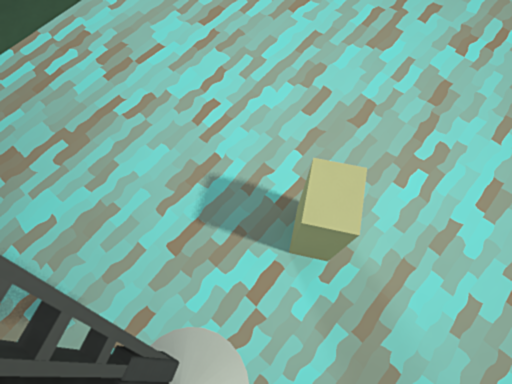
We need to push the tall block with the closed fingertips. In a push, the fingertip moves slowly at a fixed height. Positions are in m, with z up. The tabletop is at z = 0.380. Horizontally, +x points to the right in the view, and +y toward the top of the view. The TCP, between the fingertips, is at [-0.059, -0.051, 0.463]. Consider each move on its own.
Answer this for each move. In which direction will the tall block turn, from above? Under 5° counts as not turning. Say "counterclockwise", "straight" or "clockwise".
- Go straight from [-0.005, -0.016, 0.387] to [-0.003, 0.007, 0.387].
clockwise
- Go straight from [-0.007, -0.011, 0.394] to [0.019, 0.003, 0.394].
counterclockwise
